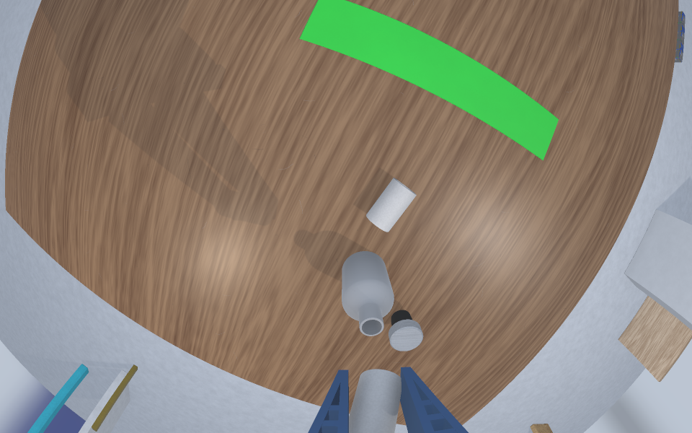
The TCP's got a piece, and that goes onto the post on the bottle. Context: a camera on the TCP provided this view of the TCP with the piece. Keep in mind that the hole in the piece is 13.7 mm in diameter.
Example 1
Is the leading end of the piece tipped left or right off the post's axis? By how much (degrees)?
right, 16 degrees
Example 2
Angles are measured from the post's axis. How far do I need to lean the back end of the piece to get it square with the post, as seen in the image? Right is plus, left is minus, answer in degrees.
16°
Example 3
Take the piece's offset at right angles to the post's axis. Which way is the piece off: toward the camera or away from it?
Toward the camera, 3 mm.
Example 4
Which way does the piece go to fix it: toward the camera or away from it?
Away from the camera, 3 mm.
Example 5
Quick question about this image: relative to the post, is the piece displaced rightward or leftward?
It's displaced rightward.
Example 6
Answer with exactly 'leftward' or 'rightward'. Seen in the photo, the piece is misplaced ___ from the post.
rightward
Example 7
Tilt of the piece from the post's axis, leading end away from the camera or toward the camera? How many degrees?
toward, 8 degrees
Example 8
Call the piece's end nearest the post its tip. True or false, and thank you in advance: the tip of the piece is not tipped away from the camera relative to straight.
True
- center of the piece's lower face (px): (381, 380)
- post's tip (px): (371, 327)
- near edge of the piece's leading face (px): (378, 368)
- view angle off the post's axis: 40 degrees
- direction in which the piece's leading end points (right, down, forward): [0.24, -0.46, 0.86]
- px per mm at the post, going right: 1.9
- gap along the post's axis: 40 mm
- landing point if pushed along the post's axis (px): (373, 323)
